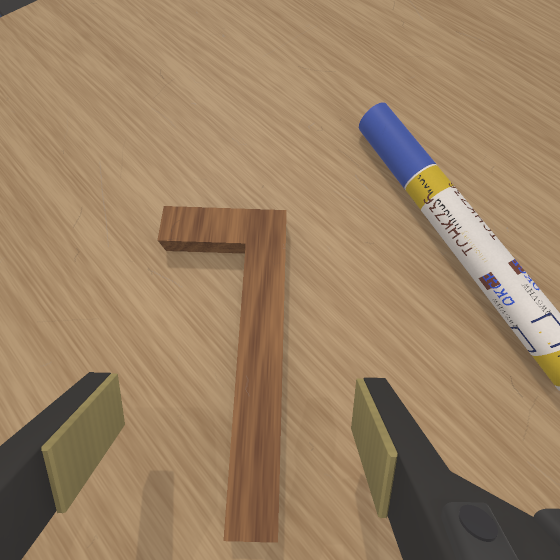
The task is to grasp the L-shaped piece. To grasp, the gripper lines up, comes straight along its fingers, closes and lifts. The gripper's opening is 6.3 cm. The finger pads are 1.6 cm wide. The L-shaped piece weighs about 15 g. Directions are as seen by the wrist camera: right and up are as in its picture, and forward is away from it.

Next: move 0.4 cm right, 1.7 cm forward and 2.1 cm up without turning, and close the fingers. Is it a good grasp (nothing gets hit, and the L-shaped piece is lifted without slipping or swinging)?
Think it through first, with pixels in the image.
Open fingertips: [162, 314] and [353, 318]
Their height above the table: 2.4 cm
Way in: clear.
Between the pads: nothing. They close 1.1 cm short of it.
Answer: No.
